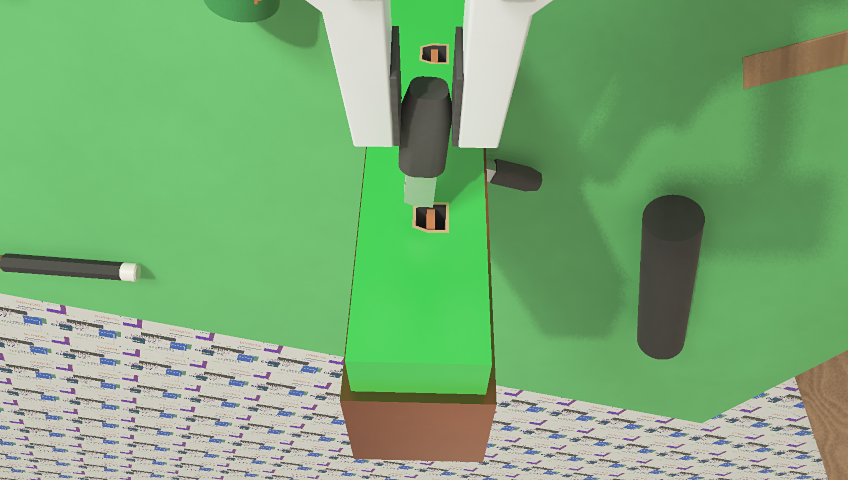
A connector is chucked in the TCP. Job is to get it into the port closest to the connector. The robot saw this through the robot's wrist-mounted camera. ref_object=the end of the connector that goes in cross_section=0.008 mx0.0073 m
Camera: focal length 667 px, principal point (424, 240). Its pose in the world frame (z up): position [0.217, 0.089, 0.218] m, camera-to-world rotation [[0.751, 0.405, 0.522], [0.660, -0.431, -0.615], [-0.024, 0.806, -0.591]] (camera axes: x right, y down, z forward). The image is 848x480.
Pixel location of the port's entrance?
(430, 217)
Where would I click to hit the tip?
(418, 195)
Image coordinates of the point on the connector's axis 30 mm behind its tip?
(427, 107)
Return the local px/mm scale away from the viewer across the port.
3.0
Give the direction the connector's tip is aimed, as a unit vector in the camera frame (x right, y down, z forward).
[-0.07, 0.59, 0.81]
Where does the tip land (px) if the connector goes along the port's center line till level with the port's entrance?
(418, 211)
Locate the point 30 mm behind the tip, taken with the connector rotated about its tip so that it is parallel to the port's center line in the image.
(418, 106)
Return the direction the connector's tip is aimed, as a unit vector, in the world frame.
[0.61, -0.79, 0.00]
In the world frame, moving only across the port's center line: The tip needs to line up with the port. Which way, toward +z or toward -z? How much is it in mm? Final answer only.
+z, 2 mm
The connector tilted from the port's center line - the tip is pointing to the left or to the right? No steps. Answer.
left
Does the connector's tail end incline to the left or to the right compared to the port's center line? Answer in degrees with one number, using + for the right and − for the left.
4
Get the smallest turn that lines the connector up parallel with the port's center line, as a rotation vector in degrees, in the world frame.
[0, 0, 4]
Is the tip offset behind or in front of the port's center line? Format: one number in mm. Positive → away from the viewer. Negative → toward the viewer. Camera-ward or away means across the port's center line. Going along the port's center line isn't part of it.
2
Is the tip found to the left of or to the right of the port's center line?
left
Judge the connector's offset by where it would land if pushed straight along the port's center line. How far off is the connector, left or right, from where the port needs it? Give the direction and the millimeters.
3 mm left
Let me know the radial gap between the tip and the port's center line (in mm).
4 mm
